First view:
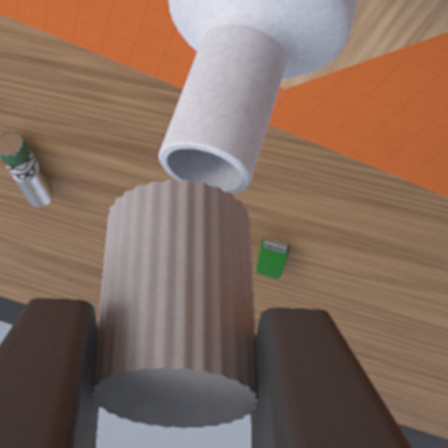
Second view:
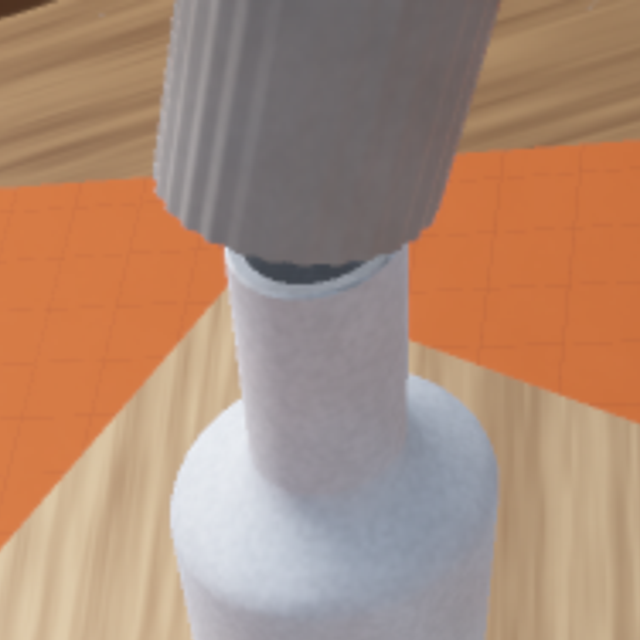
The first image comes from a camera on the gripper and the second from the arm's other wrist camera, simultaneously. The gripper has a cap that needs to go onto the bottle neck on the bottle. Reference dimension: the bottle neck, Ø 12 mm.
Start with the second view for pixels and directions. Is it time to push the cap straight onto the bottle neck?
No. Swing the cap's tail end 15° left and 10° closer to the camera, pivoting on its leading end. Shift the cap 1 mm right and 3 mm farther from the camera. Then push it straight on.
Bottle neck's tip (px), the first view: (203,170)
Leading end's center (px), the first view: (178,221)
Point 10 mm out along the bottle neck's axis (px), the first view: (179,240)
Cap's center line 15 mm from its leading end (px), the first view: (175,332)
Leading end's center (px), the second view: (295,183)
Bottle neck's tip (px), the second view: (315,228)
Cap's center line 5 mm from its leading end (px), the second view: (313,100)
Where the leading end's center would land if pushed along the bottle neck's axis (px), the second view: (301,266)
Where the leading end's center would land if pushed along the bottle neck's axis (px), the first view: (193,179)
